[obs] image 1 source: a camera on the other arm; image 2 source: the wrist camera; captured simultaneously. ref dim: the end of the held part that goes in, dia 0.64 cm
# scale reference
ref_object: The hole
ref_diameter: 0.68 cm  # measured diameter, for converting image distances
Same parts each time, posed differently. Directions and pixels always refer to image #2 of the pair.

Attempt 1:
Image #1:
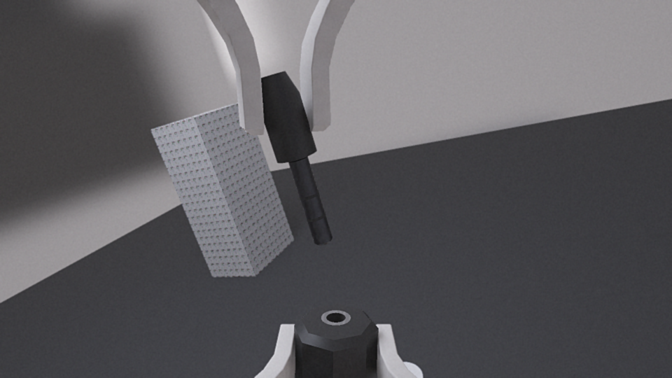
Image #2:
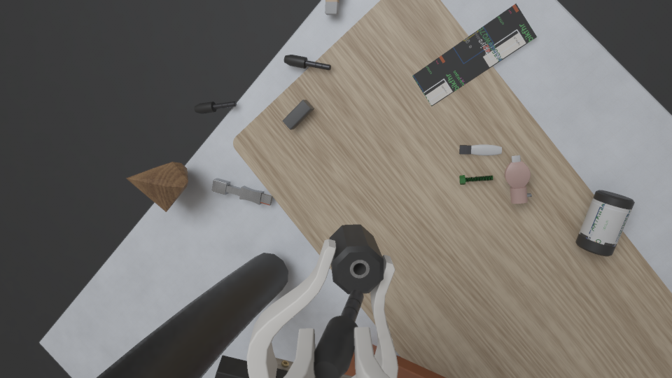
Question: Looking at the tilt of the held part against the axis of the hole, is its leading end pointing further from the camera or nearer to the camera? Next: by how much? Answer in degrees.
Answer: Further, 4.2°

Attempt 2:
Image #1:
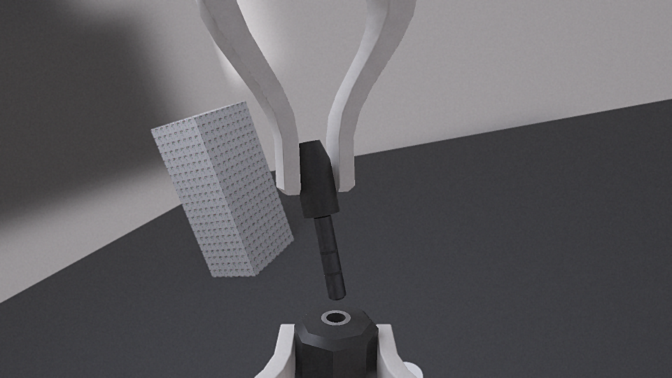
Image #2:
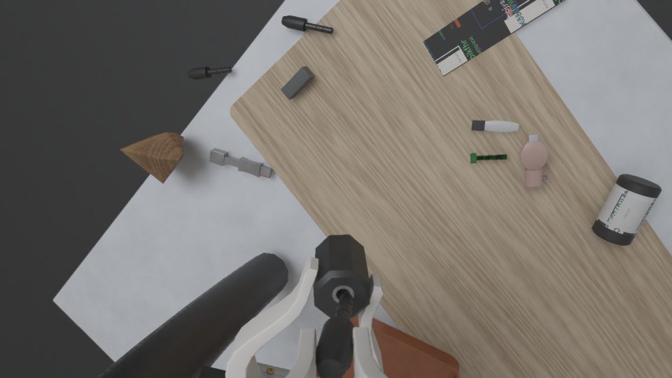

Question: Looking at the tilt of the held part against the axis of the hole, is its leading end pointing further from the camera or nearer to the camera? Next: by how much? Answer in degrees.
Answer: Further, 11.5°

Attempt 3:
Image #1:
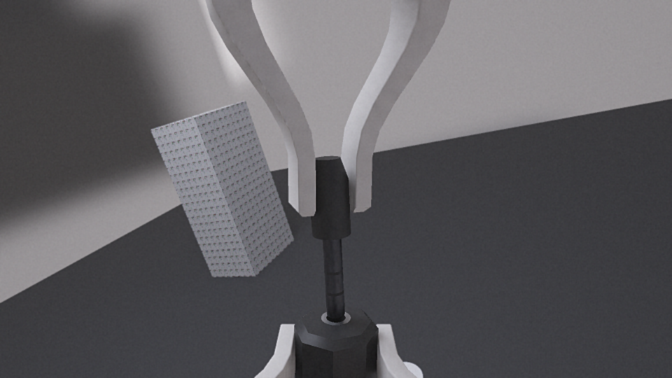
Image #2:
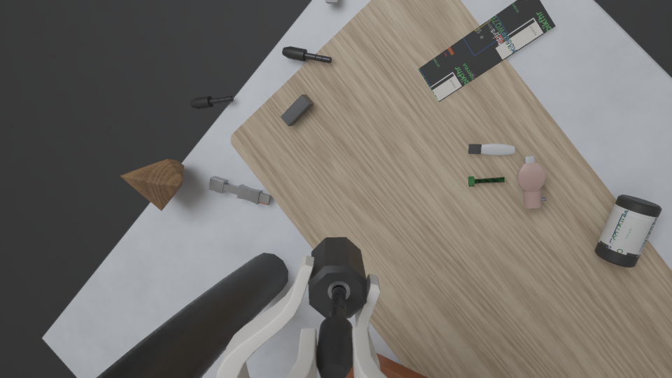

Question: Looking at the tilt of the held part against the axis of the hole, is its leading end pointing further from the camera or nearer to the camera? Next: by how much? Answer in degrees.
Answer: 0.0°

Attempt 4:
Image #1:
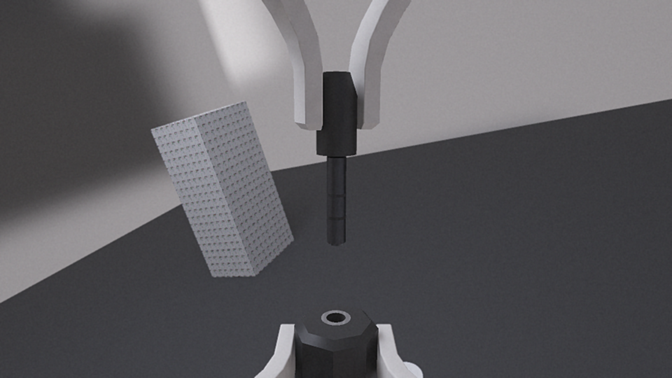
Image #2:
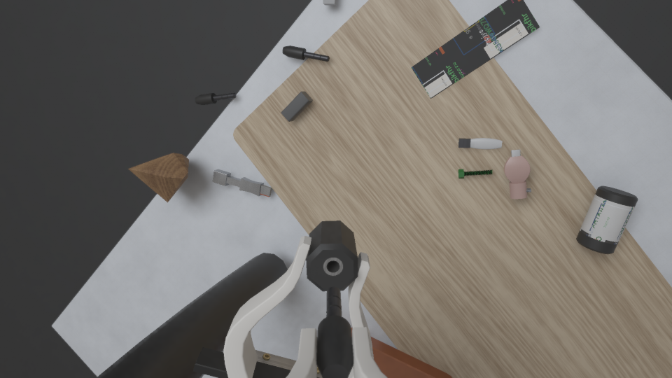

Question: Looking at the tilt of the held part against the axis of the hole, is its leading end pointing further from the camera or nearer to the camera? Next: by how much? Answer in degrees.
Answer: 0.0°

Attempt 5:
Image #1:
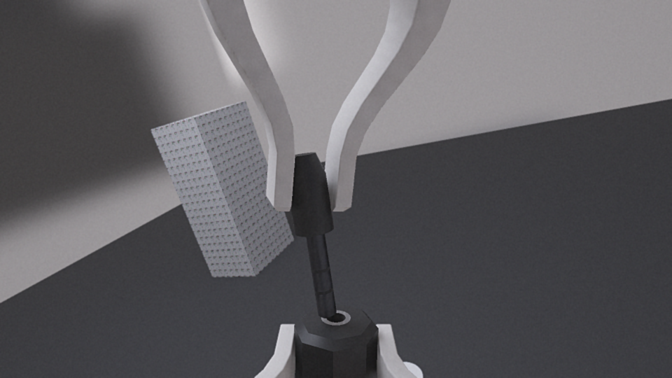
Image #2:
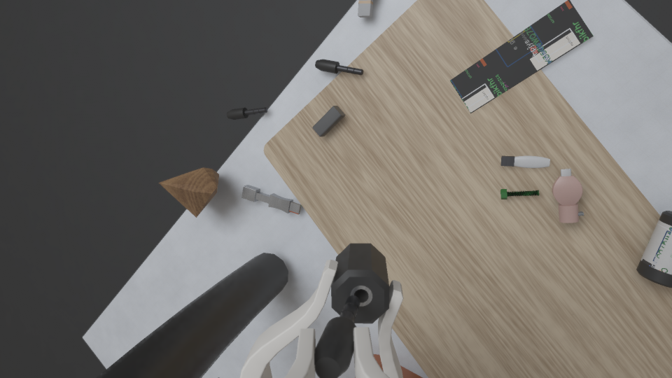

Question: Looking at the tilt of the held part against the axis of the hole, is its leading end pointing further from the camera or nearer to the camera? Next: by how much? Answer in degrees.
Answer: Further, 3.7°

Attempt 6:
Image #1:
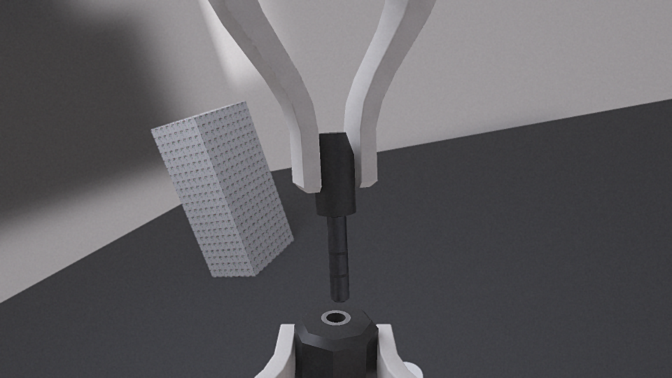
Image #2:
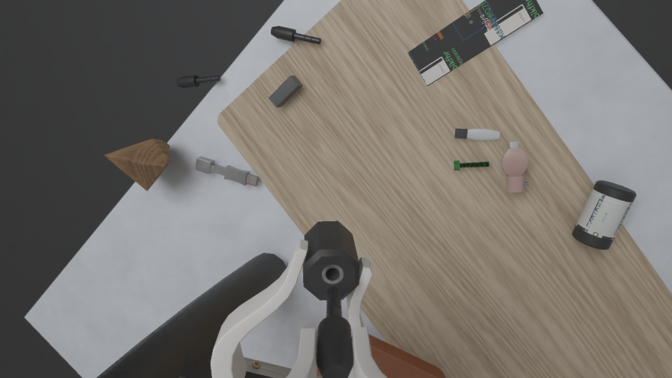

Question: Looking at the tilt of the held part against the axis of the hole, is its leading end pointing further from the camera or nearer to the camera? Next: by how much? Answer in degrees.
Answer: Further, 2.5°
